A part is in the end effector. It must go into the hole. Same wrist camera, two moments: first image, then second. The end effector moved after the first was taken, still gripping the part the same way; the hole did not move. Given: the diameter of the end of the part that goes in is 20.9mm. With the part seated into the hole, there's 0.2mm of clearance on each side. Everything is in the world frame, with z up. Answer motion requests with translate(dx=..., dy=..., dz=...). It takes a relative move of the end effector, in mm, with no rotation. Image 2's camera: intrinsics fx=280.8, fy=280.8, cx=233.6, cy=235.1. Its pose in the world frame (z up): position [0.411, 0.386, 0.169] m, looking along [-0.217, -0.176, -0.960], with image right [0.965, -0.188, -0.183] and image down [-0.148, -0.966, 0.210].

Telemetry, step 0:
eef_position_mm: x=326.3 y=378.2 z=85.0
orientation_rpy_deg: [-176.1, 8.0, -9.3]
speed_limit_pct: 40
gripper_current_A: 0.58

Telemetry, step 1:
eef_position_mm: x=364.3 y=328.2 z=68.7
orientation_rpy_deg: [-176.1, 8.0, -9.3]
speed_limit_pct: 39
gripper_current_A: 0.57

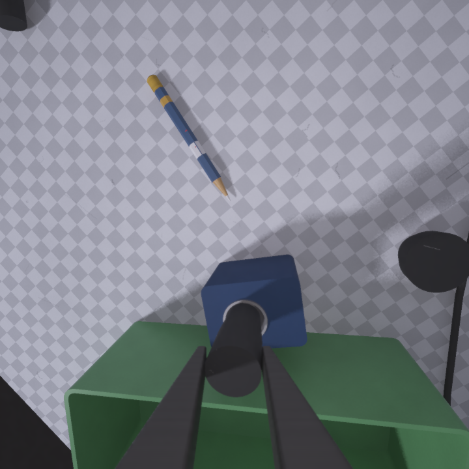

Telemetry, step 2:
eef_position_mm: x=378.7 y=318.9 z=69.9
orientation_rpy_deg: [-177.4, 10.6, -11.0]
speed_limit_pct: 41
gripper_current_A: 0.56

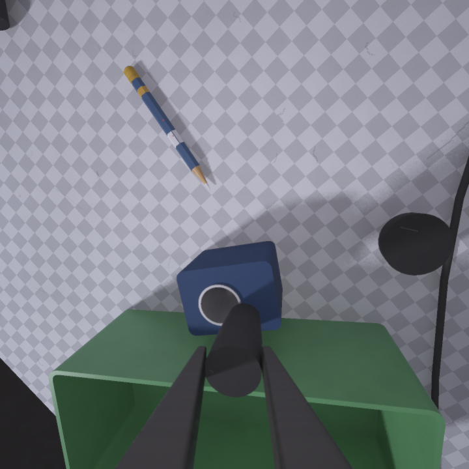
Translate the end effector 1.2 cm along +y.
translate(dx=0.0, dy=12.0, dz=0.0)
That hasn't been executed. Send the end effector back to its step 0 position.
translate(dx=-52.4, dy=59.3, dz=15.1)
